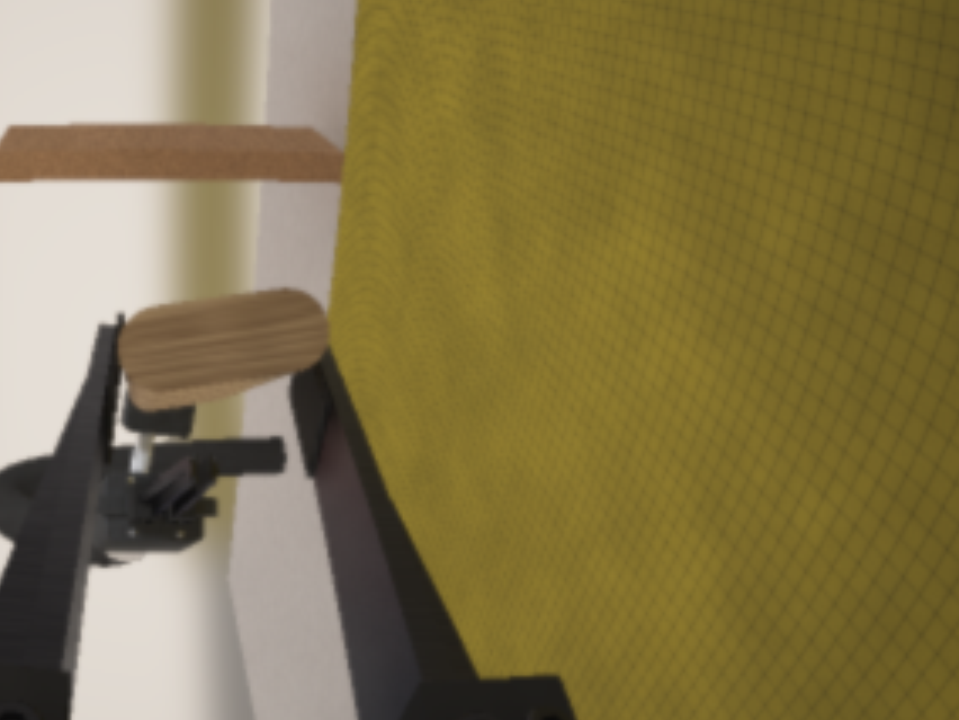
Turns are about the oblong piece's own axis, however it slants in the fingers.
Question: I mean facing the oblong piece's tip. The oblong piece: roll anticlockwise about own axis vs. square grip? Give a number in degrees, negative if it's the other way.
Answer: -13
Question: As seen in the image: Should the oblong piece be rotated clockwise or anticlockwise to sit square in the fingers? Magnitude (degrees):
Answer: 13° clockwise
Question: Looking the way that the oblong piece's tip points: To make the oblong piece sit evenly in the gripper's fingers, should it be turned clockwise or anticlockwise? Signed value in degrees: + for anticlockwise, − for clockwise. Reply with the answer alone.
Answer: -13
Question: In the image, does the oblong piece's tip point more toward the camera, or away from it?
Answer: Away
